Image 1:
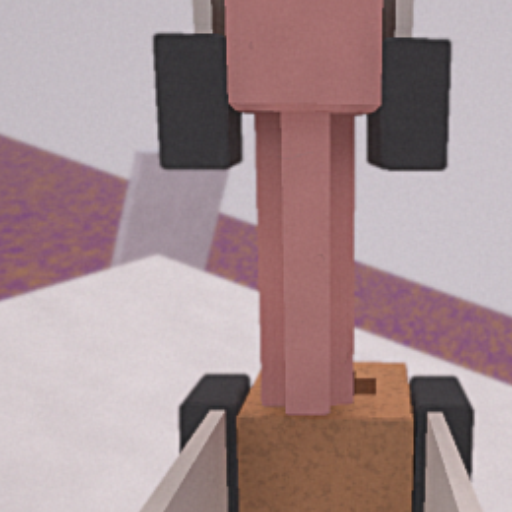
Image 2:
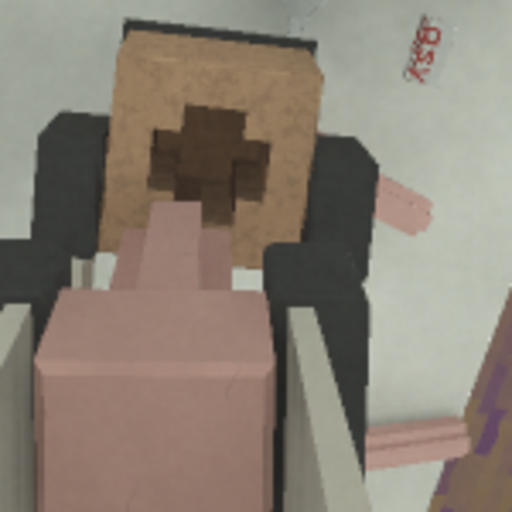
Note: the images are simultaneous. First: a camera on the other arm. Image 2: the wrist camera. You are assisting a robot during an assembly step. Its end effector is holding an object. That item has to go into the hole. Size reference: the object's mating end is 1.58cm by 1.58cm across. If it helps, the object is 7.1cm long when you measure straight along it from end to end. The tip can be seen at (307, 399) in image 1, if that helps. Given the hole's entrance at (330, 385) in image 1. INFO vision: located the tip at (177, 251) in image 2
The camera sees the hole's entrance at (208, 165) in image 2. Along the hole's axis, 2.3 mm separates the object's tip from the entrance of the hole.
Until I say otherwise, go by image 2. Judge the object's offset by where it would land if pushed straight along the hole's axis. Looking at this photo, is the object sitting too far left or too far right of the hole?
It's sitting too far left.

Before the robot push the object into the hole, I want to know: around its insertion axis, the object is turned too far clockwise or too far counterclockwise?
Too far counterclockwise

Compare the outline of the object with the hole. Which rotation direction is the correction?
Clockwise

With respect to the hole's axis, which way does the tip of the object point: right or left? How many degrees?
0.0 degrees

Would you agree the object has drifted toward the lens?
No

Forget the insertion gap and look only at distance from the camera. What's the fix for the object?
Move it toward the camera.
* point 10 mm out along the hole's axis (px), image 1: (330, 336)
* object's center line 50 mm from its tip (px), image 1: (304, 106)
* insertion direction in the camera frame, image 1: [-0.01, 0.97, 0.23]
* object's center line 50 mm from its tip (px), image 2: (163, 386)
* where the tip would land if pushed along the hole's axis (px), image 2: (177, 246)
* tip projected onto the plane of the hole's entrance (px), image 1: (307, 411)
